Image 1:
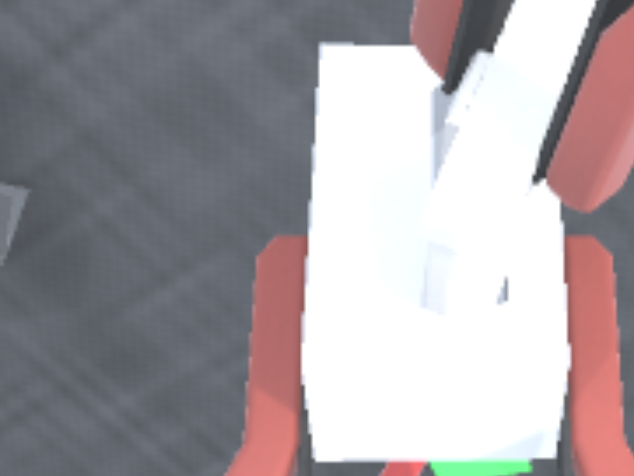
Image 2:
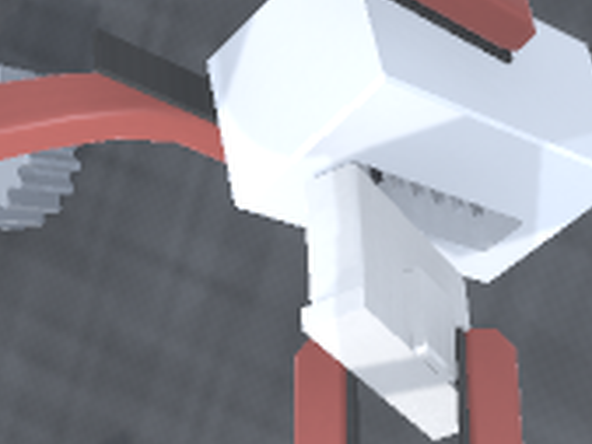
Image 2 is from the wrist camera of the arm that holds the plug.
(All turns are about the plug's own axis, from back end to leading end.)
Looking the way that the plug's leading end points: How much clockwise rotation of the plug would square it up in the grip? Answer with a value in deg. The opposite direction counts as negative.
+27
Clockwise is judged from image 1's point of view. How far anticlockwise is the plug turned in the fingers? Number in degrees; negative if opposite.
+27
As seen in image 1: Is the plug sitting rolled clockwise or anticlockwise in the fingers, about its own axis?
Anticlockwise
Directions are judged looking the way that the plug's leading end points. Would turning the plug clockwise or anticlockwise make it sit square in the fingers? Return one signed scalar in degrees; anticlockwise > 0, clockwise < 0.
-27
